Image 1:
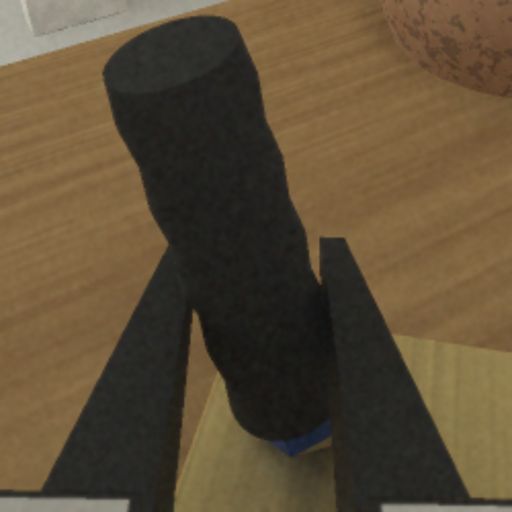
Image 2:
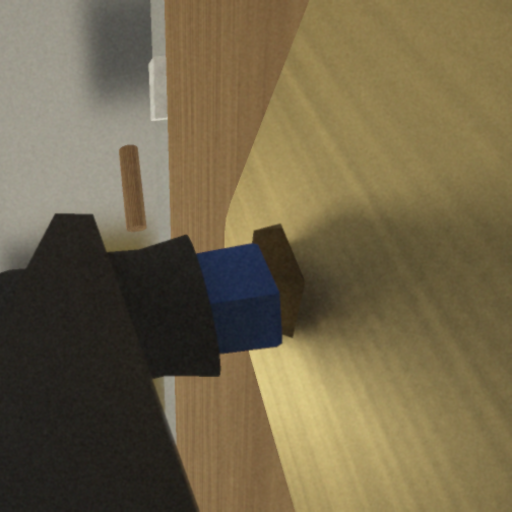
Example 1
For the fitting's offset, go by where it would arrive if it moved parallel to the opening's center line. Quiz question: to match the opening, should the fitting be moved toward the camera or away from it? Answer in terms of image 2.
Away from it
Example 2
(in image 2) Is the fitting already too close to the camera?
Yes
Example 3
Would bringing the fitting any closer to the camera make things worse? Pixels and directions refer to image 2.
Yes
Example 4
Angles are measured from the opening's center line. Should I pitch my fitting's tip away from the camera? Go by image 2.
Yes.
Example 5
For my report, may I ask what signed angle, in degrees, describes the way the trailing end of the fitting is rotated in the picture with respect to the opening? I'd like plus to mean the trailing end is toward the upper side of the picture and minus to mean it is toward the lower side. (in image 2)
-6°
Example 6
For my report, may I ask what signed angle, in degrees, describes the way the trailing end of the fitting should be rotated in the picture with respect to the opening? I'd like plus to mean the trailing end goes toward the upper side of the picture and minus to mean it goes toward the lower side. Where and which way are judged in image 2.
+6°
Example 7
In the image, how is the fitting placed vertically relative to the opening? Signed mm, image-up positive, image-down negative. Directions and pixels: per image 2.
-1.5 mm
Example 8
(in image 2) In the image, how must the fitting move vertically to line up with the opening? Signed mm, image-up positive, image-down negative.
+1.5 mm
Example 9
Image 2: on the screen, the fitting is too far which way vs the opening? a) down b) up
a
